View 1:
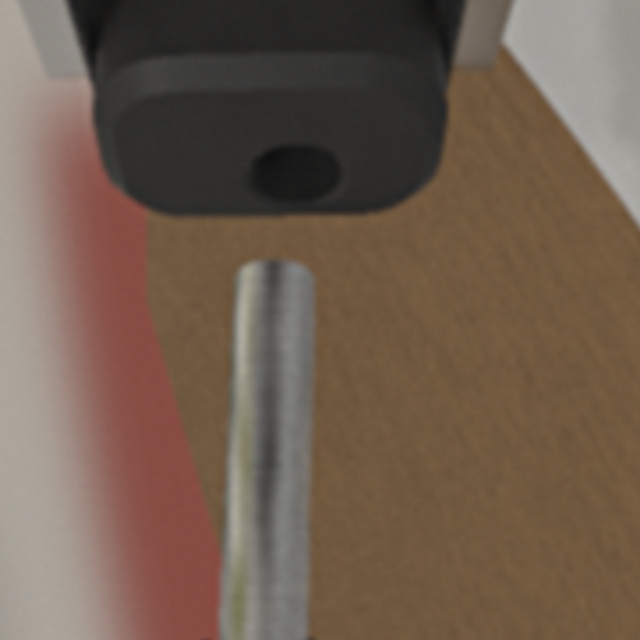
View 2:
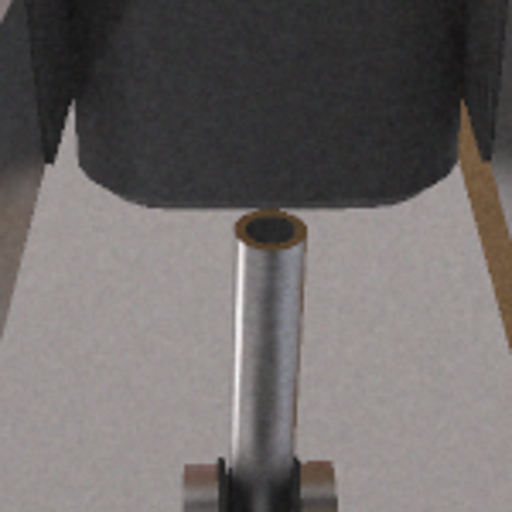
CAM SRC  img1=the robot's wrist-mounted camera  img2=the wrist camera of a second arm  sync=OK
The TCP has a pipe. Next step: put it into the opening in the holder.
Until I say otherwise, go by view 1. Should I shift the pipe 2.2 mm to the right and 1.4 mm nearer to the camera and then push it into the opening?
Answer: Not yet. Tilt the pipe's back end 3 degrees nearer to the camera, pivoting on its leading end. Then make that move, and guide it straight in.
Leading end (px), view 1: (274, 280)
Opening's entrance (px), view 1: (296, 177)
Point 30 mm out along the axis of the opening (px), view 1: (301, 454)
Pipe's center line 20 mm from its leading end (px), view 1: (268, 478)
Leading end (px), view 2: (270, 229)
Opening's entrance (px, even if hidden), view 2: (293, 140)
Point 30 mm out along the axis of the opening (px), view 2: (292, 375)
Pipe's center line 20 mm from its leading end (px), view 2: (265, 370)
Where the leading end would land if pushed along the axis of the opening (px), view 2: (270, 134)
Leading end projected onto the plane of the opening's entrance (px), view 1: (274, 186)
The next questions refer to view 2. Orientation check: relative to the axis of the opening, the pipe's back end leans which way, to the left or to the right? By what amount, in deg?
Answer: 2 degrees left
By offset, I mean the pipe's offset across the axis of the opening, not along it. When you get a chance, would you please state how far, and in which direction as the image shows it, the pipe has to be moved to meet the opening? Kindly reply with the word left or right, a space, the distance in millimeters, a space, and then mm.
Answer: right 2.2 mm
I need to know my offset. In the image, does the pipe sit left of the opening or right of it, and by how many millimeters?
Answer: Left of it, 2.2 mm
